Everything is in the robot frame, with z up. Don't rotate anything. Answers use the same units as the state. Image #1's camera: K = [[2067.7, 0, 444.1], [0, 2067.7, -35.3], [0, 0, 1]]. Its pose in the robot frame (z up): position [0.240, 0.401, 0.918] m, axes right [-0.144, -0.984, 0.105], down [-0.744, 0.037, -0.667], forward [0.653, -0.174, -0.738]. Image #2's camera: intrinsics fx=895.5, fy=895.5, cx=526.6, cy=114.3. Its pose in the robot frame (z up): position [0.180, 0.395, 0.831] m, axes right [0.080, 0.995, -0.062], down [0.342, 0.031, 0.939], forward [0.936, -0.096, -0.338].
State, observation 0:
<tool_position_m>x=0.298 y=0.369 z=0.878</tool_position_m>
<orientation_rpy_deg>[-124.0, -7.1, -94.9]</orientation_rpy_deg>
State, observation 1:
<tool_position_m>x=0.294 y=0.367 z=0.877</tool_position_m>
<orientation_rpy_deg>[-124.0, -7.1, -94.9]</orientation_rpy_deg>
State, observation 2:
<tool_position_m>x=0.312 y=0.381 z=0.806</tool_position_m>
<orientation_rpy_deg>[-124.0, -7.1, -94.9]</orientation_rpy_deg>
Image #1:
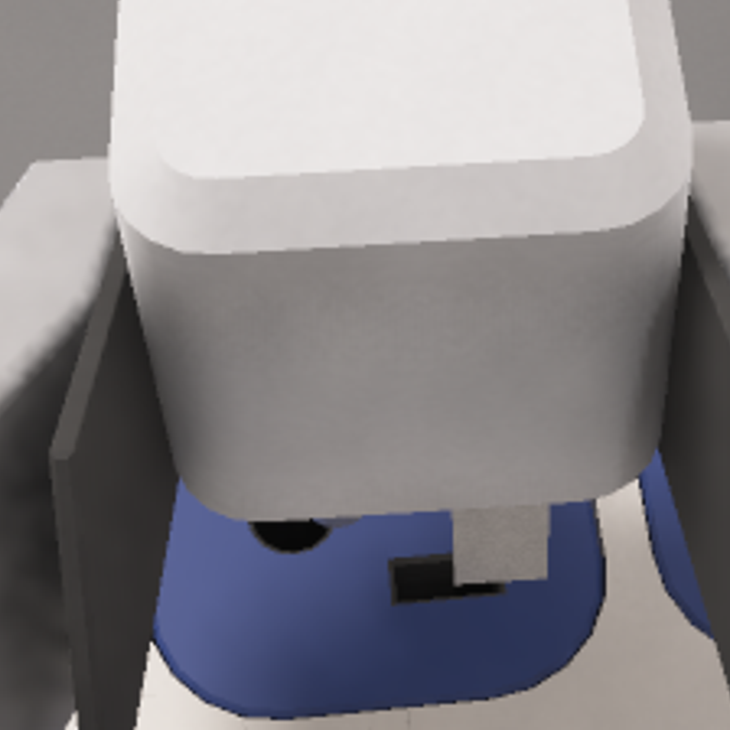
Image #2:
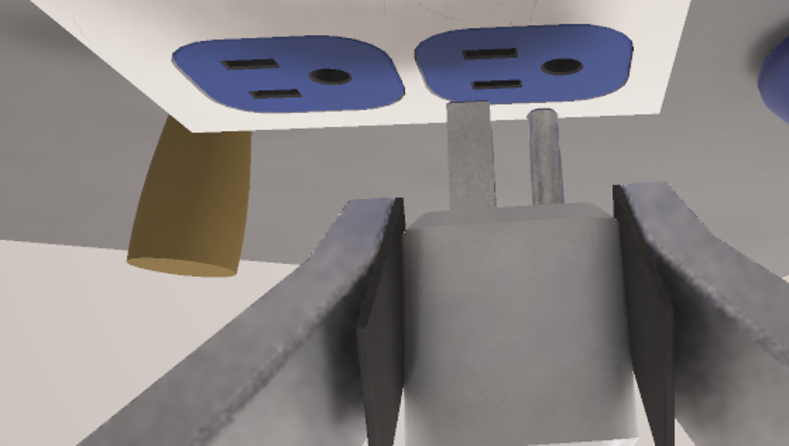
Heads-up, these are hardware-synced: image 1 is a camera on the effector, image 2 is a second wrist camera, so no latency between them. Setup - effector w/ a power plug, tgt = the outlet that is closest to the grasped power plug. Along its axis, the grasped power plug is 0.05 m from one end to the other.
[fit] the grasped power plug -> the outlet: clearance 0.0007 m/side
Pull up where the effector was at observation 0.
x=0.298 y=0.369 z=0.878

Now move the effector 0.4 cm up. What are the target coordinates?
x=0.312 y=0.381 z=0.810
